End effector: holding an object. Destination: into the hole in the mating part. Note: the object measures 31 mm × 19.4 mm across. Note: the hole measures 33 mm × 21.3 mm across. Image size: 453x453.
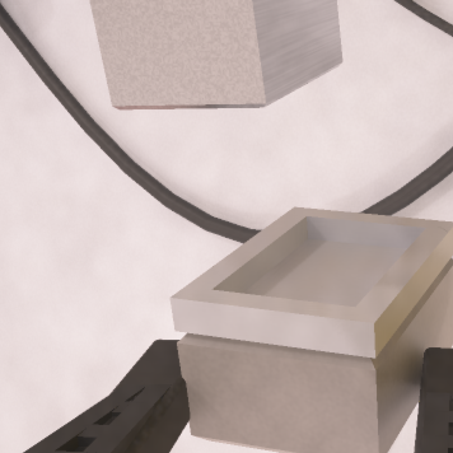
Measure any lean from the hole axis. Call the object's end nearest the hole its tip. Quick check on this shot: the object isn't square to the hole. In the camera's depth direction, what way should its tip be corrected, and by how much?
Away from the camera, 2°

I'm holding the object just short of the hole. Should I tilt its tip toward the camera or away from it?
Away from the camera.

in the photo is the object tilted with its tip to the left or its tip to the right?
right

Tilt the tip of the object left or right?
Left

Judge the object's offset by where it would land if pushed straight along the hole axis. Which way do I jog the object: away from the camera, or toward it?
away

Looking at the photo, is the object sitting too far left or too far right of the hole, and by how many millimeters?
Too far left, 10 mm

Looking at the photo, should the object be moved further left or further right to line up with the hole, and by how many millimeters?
Further right, 10 mm

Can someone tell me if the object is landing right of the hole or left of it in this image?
It's landing left of it.
